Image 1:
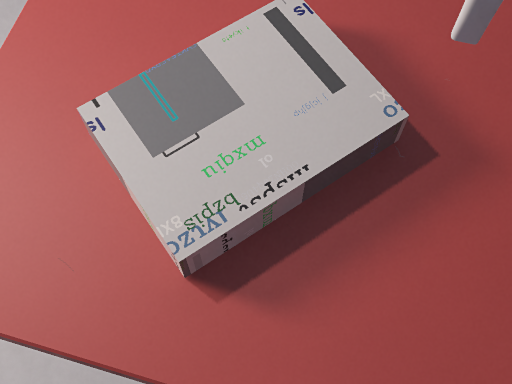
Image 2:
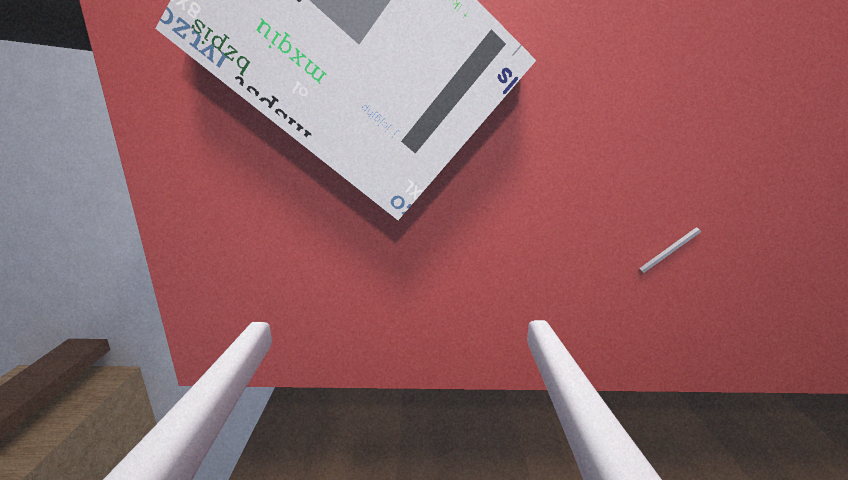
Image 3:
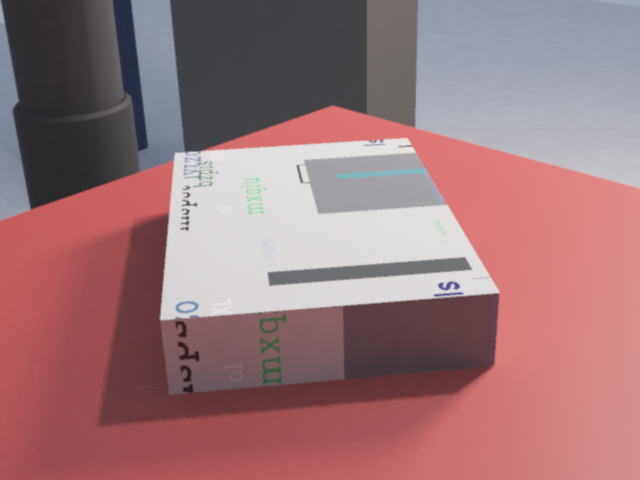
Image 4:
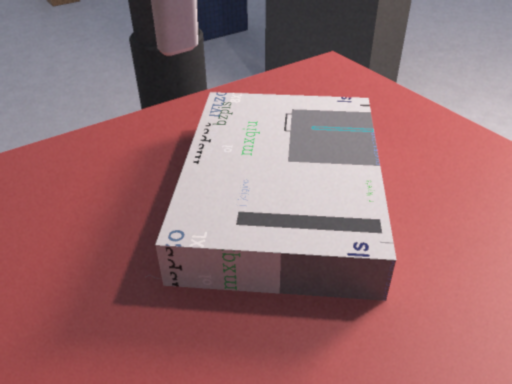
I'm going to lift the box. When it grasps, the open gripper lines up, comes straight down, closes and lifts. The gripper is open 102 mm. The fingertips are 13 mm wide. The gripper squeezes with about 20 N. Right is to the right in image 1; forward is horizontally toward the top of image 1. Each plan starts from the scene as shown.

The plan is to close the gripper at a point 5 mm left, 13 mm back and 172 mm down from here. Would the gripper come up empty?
Yes

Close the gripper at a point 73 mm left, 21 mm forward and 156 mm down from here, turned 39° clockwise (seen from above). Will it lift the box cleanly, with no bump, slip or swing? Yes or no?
No

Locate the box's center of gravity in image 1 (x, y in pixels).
(243, 124)
